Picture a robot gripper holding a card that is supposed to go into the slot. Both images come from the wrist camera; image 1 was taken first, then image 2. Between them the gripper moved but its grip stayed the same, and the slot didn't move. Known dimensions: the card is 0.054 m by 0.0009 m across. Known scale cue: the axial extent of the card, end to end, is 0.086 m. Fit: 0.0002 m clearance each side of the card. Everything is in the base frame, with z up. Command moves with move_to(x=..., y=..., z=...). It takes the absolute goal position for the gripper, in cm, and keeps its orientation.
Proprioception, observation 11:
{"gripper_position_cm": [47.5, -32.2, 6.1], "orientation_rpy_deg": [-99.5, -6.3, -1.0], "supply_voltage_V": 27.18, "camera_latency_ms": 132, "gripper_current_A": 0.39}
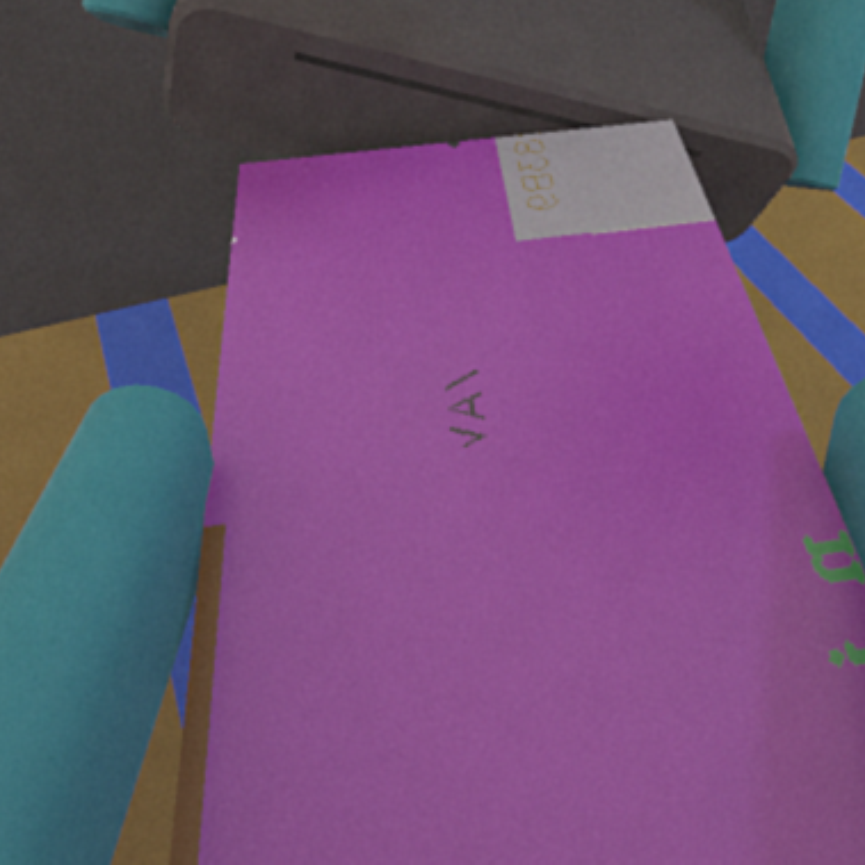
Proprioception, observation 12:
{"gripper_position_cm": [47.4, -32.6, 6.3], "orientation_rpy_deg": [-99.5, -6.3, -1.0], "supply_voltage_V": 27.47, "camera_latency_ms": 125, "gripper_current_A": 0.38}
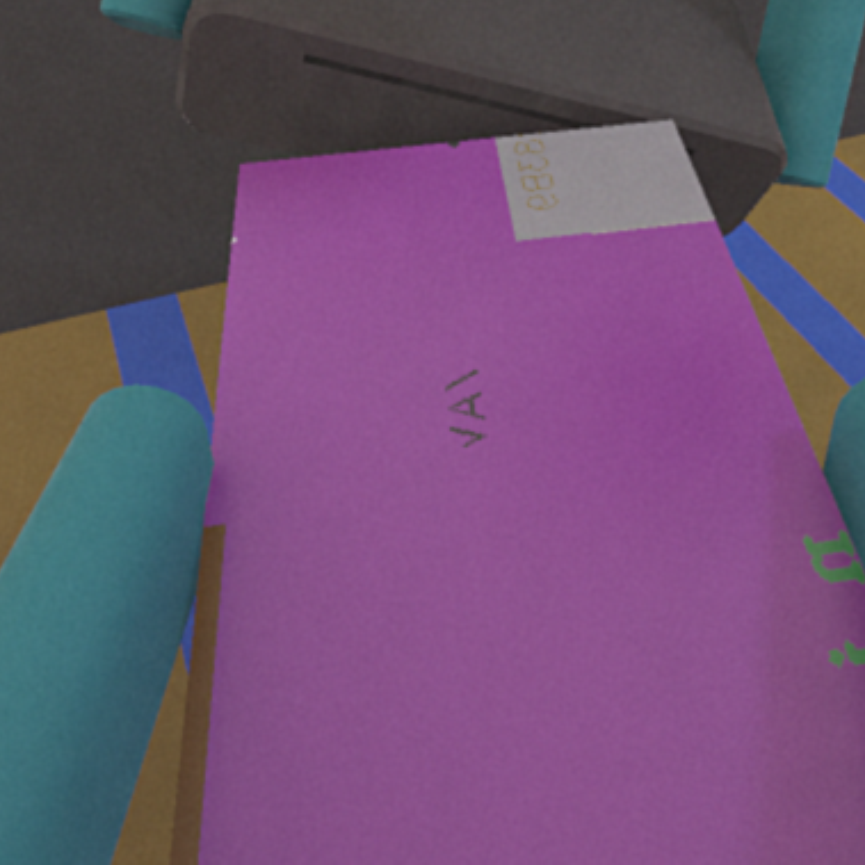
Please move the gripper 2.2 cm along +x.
move_to(x=49.6, y=-32.6, z=6.3)
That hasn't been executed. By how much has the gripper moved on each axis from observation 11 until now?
[-0.1, -0.4, 0.2]
